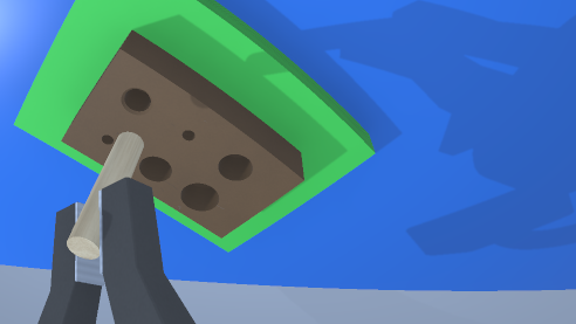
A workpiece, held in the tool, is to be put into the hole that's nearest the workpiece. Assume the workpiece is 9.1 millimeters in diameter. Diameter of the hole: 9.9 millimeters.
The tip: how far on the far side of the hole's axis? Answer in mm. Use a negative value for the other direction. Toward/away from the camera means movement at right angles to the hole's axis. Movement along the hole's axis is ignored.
1.8

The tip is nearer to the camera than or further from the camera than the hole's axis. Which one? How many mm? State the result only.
1.8 mm further

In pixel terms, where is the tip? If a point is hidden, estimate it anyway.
(130, 143)

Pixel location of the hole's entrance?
(136, 101)

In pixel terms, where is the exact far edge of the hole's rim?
(133, 111)

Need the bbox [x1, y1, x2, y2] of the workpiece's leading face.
[117, 131, 143, 153]

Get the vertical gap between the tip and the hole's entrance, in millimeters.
21.1

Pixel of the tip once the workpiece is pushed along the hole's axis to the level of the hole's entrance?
(143, 108)

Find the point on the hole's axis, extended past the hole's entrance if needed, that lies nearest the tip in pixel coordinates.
(123, 135)
